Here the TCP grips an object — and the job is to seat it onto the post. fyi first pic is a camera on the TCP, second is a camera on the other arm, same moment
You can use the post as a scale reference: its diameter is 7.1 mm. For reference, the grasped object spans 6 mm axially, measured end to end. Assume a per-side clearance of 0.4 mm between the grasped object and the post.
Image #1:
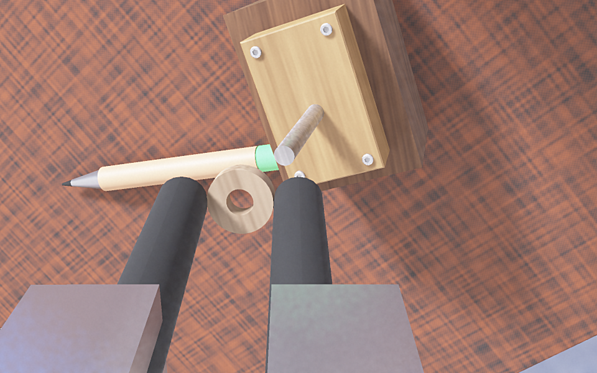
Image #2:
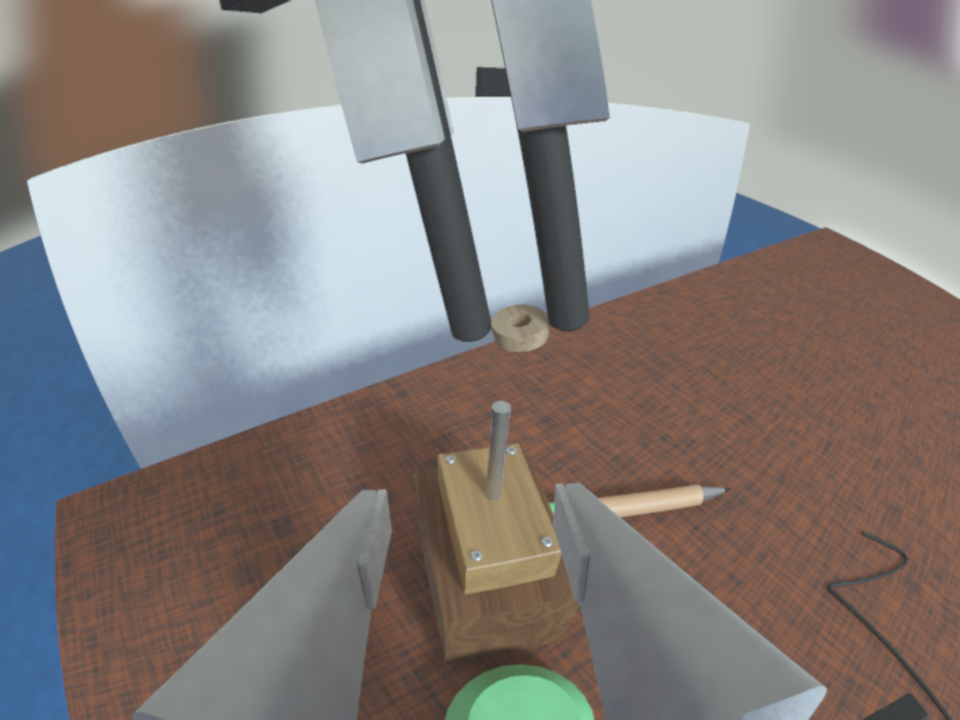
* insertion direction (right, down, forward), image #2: [-0.04, 0.82, 0.58]
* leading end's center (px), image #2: (520, 334)
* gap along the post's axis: 31.7 mm
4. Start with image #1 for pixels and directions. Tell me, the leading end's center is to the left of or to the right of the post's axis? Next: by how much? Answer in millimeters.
4.4 mm left
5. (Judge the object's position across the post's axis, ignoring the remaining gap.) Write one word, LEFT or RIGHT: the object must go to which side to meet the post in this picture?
RIGHT
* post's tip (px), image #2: (501, 407)
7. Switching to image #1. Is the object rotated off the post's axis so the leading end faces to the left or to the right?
left
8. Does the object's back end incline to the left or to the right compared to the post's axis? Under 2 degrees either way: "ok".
right
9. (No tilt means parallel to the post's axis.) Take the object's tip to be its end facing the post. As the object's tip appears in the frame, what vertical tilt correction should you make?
Tip tilted up
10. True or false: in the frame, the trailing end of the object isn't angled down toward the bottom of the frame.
True
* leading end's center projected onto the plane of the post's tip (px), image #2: (513, 405)
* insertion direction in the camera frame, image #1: [0.22, -0.37, 0.90]
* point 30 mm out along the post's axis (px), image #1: (259, 189)
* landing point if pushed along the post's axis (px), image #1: (271, 159)
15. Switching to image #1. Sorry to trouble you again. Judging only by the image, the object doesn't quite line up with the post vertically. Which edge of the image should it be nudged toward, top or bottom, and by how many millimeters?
Top, 1.6 mm
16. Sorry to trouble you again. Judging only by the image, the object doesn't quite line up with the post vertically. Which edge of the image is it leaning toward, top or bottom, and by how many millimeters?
Bottom, 1.6 mm
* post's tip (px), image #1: (284, 155)
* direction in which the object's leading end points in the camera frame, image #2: [0.12, 0.76, 0.64]
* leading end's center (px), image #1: (243, 195)
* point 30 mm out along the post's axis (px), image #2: (507, 340)
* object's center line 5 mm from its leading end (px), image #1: (240, 201)
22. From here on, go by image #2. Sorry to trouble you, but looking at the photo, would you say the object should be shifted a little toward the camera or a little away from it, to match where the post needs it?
toward
